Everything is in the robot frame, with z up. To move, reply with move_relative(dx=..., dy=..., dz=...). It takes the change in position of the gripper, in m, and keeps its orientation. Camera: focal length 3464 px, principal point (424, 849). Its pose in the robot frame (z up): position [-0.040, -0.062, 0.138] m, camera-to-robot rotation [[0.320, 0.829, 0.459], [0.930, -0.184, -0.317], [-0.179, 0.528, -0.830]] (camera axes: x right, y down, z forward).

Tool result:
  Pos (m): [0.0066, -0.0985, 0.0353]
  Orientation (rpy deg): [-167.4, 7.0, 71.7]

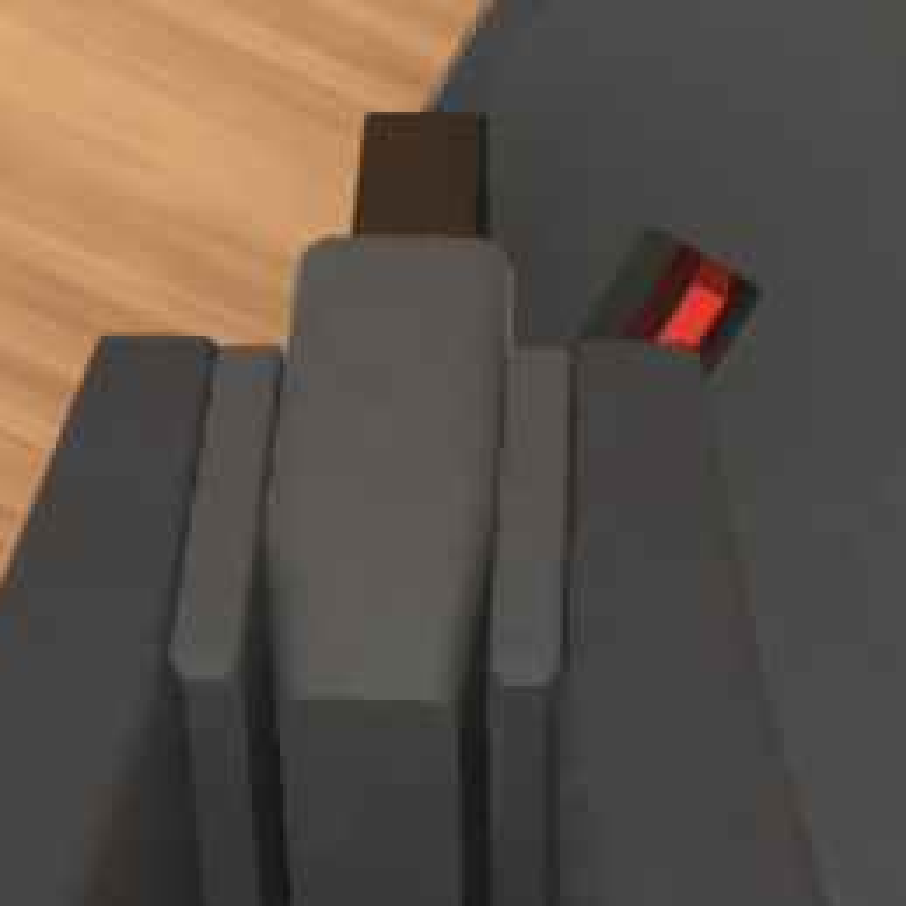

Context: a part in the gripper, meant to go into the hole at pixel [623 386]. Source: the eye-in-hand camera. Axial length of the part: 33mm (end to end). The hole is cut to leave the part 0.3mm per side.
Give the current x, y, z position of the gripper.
[0.0066, -0.0985, 0.0353]
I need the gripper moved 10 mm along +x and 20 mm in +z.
move_relative(dx=0.0100, dy=0.0000, dz=0.0200)
